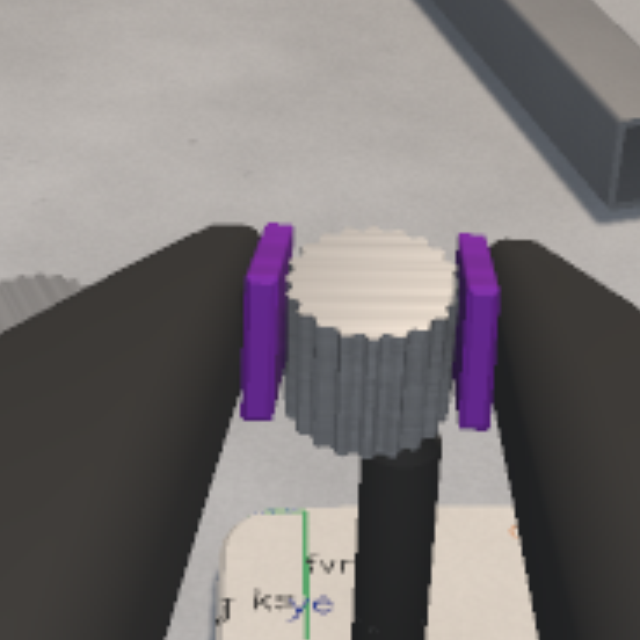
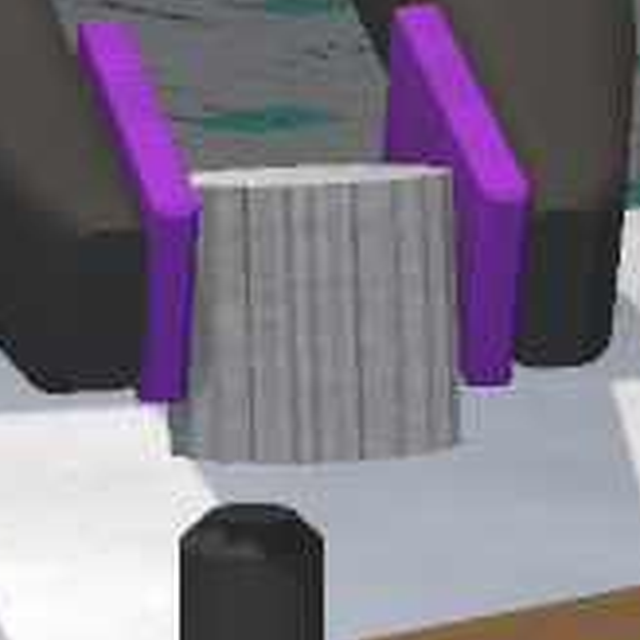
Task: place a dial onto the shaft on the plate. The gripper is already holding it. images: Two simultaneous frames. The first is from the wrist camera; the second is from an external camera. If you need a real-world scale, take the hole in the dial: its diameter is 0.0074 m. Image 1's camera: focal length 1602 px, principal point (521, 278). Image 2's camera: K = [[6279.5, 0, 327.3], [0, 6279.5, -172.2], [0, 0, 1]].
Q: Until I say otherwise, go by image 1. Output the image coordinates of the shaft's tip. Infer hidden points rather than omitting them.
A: (402, 429)
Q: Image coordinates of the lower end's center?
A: (367, 399)
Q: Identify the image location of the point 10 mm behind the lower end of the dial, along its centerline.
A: (372, 311)
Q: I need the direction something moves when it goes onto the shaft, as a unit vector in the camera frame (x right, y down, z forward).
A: [-0.09, 0.84, 0.54]
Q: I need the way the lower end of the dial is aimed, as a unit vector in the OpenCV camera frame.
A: [-0.10, 0.77, 0.63]
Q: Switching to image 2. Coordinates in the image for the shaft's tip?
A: (251, 512)
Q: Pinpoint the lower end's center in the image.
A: (315, 447)
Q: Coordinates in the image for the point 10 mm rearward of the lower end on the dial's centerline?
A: (308, 241)
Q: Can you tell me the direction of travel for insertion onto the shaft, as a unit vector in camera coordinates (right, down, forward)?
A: [0.00, 0.99, 0.12]
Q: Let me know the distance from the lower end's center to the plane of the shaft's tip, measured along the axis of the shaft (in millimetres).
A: 3.0 mm
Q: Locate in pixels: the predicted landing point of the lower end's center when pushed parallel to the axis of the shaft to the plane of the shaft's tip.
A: (315, 509)
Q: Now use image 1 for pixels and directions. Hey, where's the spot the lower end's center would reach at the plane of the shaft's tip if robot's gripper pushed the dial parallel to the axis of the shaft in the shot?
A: (365, 427)
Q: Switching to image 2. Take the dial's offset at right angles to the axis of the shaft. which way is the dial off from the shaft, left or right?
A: right
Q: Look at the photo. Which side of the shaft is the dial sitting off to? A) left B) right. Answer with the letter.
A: B
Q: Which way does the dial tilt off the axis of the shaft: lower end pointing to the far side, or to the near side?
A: near side
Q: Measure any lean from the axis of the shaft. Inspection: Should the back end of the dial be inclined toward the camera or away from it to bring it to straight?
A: The back end should be inclined 6° toward the camera.
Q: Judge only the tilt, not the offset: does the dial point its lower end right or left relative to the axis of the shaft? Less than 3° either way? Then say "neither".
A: neither
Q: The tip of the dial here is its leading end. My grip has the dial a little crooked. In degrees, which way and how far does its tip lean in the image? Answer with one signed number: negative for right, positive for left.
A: -2°
